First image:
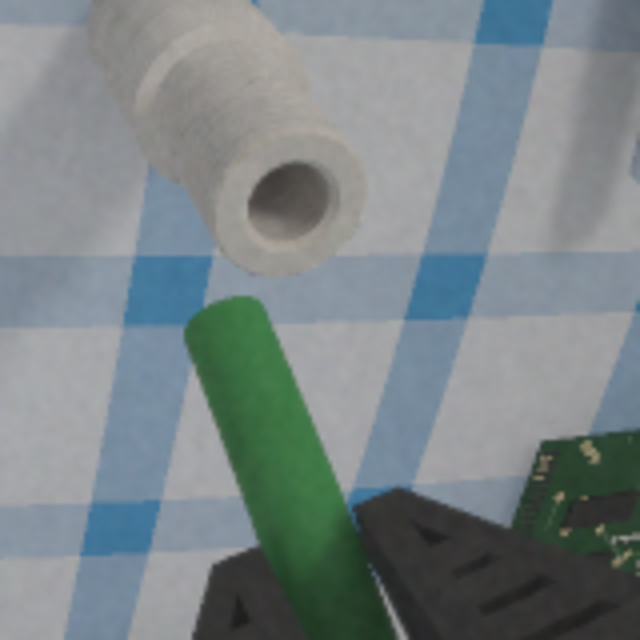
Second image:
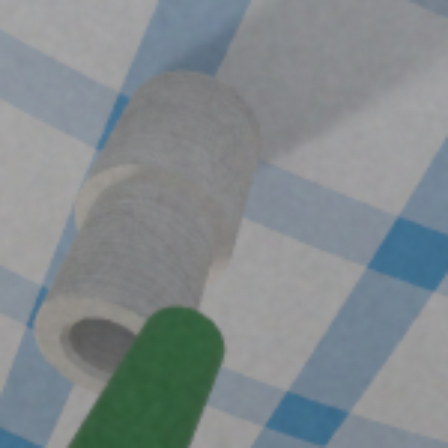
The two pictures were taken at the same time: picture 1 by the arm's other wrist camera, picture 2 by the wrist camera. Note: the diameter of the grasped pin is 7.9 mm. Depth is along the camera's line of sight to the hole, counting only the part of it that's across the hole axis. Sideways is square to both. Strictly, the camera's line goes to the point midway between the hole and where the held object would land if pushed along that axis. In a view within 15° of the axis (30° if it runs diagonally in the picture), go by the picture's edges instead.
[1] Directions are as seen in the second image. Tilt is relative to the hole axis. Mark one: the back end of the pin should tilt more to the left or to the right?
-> right

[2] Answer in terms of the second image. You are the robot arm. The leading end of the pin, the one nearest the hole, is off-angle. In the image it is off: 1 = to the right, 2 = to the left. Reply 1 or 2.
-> 1

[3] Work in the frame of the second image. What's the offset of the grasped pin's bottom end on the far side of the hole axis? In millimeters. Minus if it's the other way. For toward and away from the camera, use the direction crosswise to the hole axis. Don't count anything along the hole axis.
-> -9

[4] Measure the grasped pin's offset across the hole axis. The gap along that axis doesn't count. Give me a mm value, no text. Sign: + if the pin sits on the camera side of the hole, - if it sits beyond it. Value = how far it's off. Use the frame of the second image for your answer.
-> 9

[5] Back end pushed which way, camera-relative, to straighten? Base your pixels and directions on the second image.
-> Away from the camera.

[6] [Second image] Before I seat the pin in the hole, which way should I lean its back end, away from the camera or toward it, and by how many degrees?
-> Away from the camera, by 19 degrees.

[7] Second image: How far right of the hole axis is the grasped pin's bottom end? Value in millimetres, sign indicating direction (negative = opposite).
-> 7

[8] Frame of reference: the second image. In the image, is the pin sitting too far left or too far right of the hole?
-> Right
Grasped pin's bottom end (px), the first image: (224, 324)
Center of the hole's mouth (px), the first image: (291, 206)
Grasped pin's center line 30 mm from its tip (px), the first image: (337, 618)
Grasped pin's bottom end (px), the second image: (182, 343)
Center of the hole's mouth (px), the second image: (105, 351)
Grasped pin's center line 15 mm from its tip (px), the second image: (146, 416)
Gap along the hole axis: 4 mm
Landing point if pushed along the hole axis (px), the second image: (190, 317)
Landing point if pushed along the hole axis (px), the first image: (212, 300)

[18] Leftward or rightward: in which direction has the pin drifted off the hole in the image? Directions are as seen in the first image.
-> Leftward

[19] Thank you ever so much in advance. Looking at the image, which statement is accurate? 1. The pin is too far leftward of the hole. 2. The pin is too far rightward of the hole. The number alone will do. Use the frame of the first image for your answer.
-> 1
